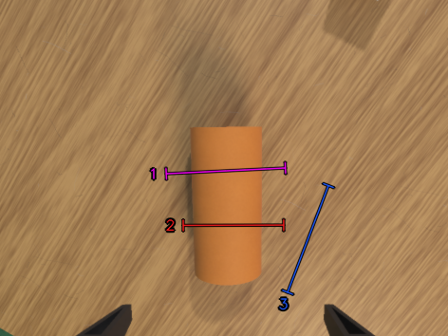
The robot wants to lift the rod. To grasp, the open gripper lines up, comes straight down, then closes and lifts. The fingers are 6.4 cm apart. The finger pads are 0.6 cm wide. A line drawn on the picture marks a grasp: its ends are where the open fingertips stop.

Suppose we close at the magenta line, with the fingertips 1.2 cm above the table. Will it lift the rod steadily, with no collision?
Yes.
